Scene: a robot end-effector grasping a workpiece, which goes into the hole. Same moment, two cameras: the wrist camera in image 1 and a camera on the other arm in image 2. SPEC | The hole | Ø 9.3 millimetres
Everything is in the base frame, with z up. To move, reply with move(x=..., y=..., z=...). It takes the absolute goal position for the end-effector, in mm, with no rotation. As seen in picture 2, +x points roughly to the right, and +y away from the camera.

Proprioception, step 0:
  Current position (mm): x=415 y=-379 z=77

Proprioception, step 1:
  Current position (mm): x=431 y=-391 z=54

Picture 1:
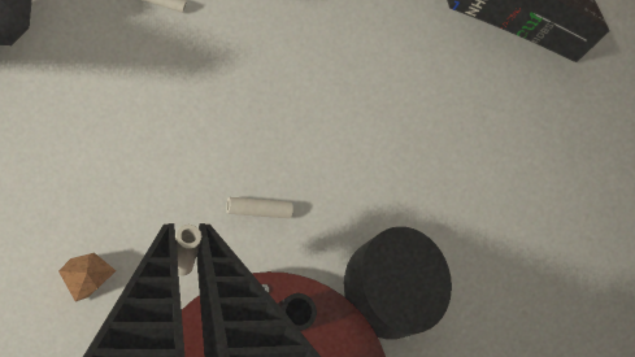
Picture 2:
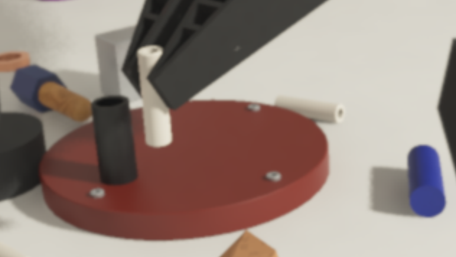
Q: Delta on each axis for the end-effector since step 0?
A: x=16 y=-12 z=-23
